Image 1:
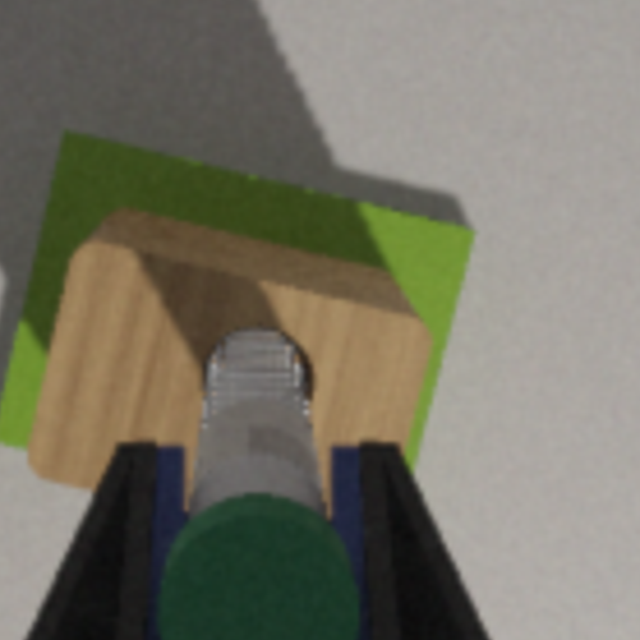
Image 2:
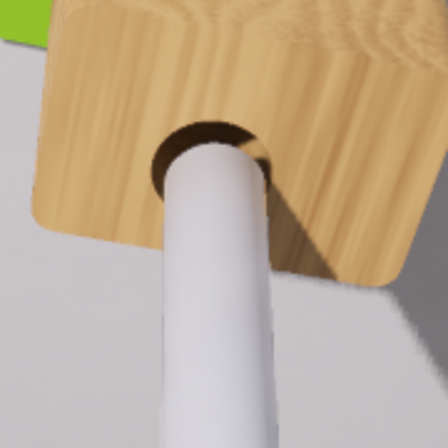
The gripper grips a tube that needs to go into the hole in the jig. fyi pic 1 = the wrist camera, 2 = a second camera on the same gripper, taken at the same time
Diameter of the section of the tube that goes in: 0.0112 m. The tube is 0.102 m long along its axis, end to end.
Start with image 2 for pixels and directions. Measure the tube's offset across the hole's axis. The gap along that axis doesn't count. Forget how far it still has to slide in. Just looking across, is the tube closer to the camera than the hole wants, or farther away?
farther away
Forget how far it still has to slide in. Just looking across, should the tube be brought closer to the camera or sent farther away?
closer
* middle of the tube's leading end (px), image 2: [214, 181]
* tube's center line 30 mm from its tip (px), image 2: [218, 362]
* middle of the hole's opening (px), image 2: [211, 172]
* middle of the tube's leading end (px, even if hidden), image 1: [255, 373]
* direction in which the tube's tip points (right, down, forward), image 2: [-0.03, -0.73, 0.68]
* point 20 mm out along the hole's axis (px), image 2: [213, 287]
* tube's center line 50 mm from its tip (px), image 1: [256, 457]
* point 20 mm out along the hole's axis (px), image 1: [258, 412]
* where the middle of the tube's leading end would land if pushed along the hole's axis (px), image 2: [214, 180]
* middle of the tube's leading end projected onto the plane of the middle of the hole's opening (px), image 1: [255, 373]
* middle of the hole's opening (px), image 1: [257, 382]
